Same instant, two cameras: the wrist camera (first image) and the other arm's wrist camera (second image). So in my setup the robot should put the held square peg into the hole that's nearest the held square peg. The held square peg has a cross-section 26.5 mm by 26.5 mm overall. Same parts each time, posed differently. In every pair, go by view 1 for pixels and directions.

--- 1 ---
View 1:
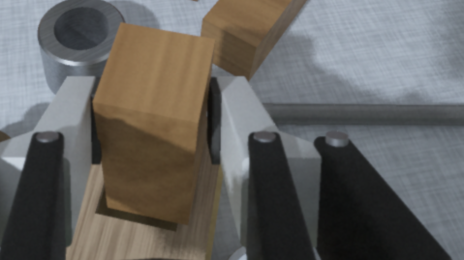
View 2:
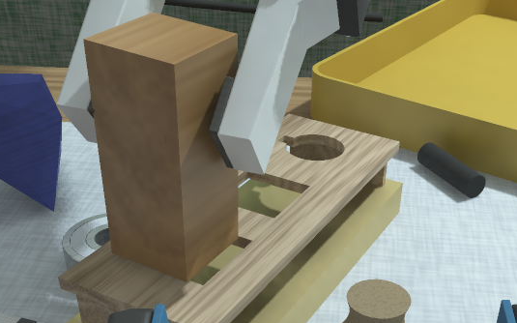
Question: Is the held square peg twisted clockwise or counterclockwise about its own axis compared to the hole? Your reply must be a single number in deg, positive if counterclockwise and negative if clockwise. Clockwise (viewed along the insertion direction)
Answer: -0.7

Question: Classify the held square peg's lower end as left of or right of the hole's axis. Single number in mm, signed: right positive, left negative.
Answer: 3.9

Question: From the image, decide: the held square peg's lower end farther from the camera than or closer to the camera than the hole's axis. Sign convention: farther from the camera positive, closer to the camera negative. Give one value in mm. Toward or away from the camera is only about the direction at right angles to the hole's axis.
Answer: 1.4

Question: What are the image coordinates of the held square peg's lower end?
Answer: (156, 178)

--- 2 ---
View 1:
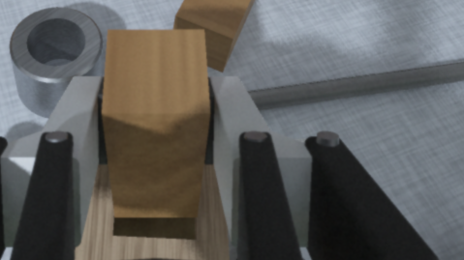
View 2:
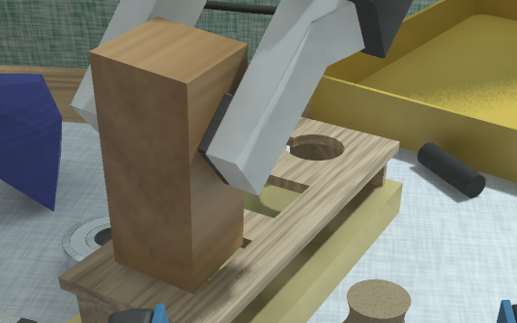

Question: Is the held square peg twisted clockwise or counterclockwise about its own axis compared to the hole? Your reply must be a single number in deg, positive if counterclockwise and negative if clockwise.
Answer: 1.1

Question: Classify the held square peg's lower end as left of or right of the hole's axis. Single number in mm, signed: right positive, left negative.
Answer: -1.2

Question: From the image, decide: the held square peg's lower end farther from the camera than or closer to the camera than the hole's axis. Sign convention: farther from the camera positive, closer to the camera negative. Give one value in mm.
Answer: 5.3

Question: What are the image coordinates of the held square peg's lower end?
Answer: (155, 178)

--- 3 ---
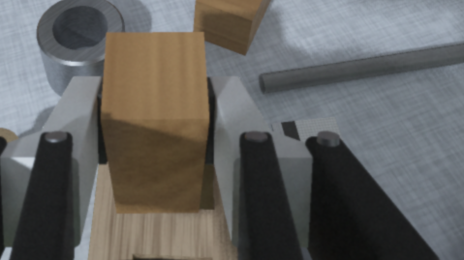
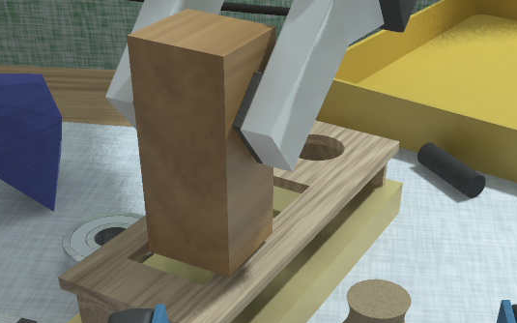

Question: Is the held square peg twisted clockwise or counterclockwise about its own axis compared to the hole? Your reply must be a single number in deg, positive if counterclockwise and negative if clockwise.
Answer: 2.7

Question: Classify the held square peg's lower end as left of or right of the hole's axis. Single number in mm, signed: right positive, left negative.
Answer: -5.8

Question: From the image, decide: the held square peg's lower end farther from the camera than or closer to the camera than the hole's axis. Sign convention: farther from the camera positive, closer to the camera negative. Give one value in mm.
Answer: -3.1

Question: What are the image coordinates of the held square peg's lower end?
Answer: (157, 174)

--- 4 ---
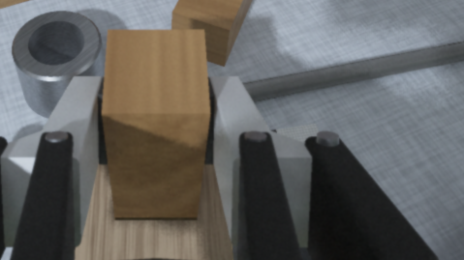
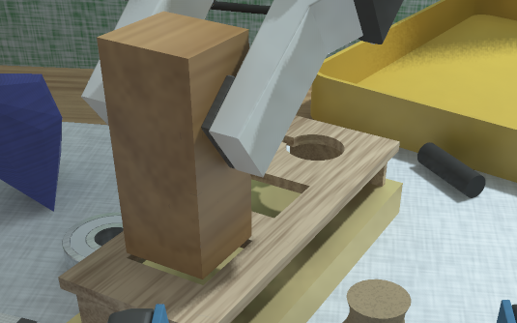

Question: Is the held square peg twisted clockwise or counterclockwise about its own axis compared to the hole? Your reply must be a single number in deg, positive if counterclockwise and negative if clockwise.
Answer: 0.0

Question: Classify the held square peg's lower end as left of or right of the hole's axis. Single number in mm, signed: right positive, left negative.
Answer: 0.0

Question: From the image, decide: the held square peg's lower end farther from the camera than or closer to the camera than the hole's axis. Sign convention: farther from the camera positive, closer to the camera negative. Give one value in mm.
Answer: 0.0

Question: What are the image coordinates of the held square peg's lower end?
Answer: (155, 178)

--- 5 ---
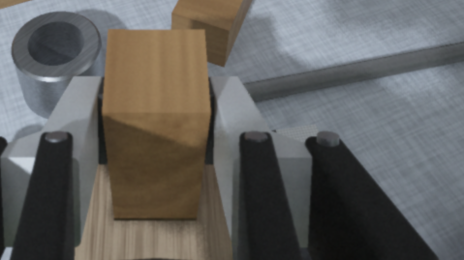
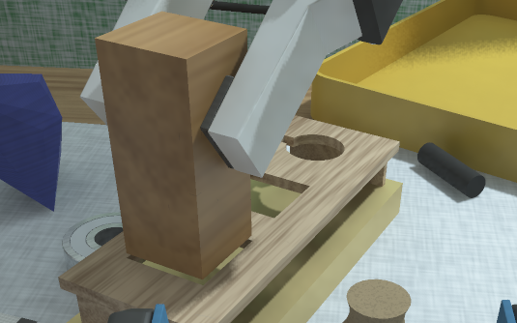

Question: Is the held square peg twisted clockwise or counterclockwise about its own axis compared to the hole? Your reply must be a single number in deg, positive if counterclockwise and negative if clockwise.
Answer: 0.0

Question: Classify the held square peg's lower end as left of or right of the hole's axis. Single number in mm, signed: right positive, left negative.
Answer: 0.0

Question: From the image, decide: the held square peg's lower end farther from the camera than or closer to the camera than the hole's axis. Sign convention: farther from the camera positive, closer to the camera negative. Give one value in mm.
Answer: 0.1

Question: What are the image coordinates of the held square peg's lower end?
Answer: (155, 179)
